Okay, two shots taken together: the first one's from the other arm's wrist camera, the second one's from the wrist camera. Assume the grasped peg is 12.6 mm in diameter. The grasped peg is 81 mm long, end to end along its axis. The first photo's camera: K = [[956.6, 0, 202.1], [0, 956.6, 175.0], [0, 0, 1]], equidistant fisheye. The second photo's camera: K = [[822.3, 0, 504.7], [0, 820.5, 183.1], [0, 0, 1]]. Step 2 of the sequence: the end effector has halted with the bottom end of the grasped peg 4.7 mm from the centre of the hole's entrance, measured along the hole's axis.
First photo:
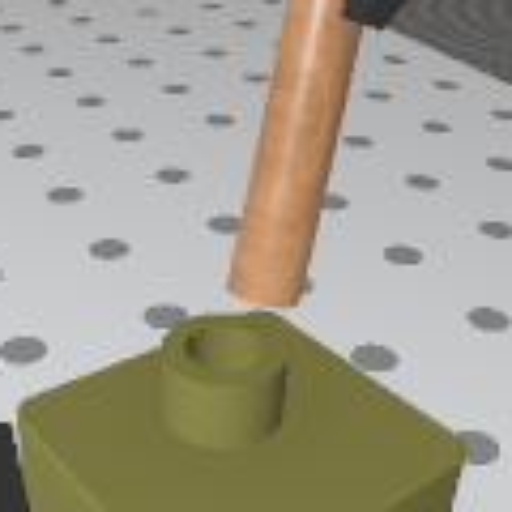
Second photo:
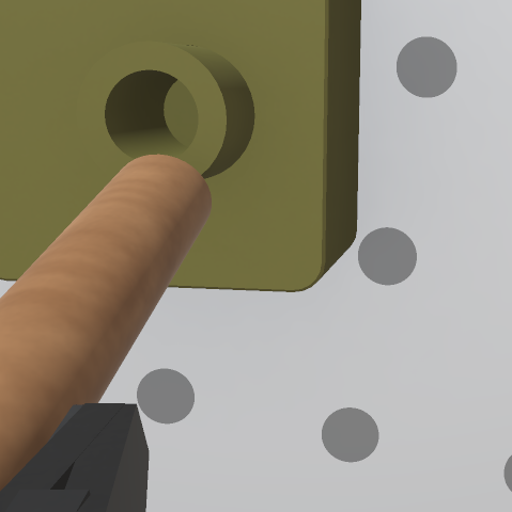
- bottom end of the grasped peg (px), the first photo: (263, 294)
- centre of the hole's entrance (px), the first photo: (225, 347)
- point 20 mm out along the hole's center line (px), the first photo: (231, 238)
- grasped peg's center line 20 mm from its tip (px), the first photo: (289, 178)
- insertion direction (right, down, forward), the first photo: [-0.03, 0.91, 0.42]
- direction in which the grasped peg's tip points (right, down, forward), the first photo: [-0.20, 0.96, 0.19]
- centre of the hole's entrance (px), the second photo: (151, 117)
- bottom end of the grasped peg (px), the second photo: (163, 198)
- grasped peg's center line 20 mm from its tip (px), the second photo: (107, 272)
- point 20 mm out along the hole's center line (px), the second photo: (75, 124)
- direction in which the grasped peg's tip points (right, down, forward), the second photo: [-0.07, -0.39, 0.92]
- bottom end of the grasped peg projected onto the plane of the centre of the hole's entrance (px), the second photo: (177, 193)
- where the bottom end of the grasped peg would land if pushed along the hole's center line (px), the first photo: (261, 317)
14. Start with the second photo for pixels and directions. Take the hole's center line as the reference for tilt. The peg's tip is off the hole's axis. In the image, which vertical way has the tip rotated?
Up
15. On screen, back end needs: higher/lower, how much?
Higher, 17°
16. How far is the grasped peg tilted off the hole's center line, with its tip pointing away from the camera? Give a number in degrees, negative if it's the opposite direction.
1
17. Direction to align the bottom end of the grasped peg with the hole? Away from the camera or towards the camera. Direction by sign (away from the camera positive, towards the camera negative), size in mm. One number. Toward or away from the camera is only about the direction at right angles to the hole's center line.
0.6
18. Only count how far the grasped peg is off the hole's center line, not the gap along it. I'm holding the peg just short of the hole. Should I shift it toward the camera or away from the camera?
I should shift it away from the camera.
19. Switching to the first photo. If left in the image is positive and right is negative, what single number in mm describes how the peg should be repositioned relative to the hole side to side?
+5.6 mm
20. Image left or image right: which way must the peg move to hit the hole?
Image left
